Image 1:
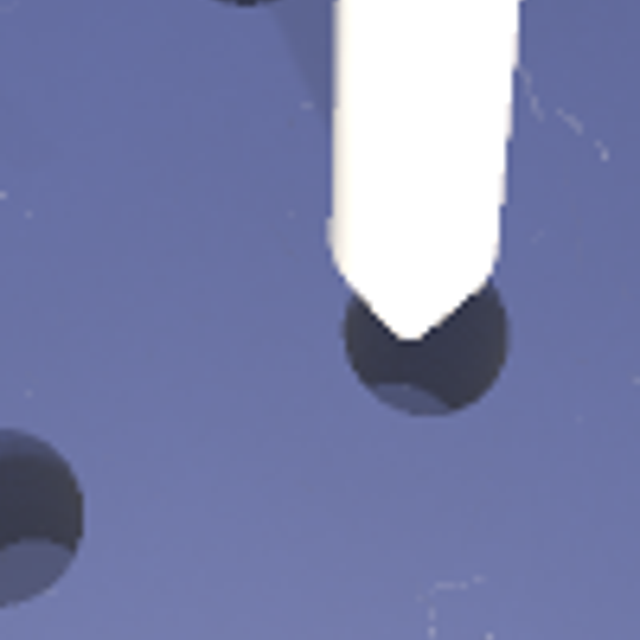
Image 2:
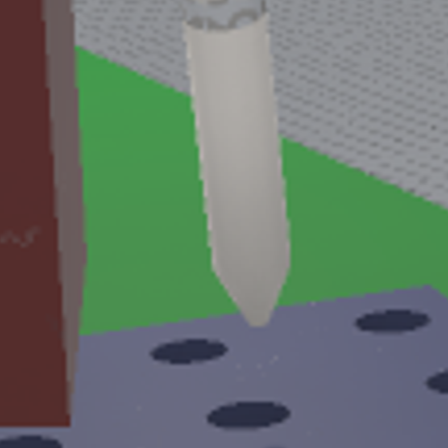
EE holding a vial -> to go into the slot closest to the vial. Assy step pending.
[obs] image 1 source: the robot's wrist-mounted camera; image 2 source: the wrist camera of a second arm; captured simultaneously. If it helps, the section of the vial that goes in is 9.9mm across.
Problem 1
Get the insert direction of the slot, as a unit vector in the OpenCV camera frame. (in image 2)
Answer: [0.07, 0.96, 0.27]
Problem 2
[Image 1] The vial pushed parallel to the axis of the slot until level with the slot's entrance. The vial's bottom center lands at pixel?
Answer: (398, 364)
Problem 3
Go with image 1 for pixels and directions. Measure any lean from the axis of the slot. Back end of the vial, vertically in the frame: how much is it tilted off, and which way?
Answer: 19°, up
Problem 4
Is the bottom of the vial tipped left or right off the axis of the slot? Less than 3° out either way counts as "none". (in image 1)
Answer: none
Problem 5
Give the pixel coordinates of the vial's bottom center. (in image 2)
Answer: (258, 321)
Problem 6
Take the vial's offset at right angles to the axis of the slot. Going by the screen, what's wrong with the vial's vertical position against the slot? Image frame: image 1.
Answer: It's low
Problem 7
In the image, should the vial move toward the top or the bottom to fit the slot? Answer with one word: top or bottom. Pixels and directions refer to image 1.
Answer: top
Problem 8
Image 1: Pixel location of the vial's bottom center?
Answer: (408, 320)
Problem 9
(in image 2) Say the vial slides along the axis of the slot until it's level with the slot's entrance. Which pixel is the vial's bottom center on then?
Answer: (264, 409)
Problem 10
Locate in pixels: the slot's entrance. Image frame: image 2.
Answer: (248, 415)
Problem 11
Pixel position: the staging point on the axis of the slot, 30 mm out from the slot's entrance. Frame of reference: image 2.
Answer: (232, 186)
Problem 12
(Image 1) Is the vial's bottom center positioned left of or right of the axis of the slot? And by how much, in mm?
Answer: left, 1.9 mm
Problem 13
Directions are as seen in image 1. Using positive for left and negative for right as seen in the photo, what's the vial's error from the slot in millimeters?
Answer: +1.9 mm
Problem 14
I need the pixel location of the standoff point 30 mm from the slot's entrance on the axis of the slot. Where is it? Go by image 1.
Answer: (456, 207)
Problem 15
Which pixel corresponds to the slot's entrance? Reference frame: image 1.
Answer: (426, 331)
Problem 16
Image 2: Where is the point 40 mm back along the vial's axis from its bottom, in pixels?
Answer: (228, 46)
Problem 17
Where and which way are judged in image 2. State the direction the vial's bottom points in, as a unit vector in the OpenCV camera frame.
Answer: [0.10, 0.82, 0.56]
